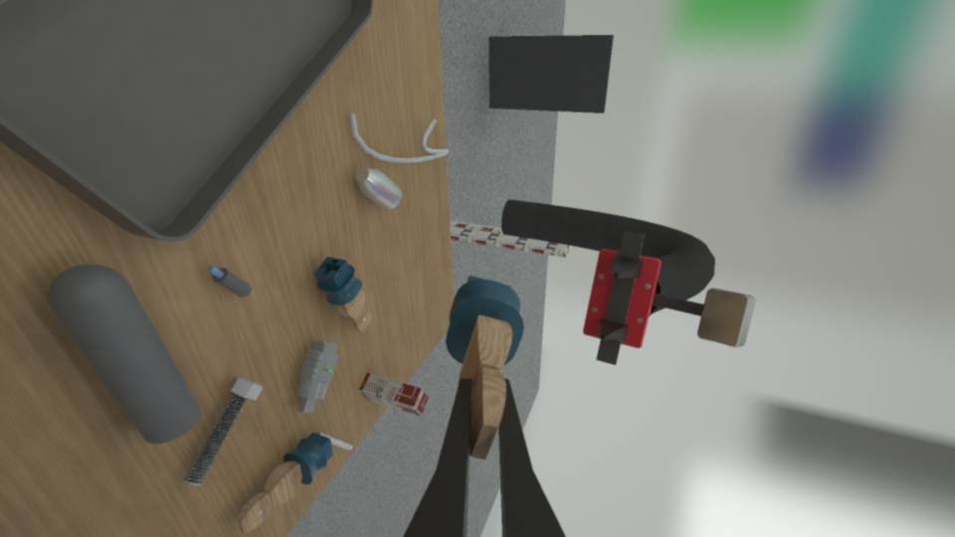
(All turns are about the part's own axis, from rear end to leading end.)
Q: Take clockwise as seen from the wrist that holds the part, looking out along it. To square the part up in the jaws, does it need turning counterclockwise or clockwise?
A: counterclockwise
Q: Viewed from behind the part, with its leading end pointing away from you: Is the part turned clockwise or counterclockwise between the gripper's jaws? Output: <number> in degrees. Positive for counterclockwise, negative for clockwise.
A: -16
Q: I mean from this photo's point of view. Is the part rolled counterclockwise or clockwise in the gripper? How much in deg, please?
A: clockwise, 16°
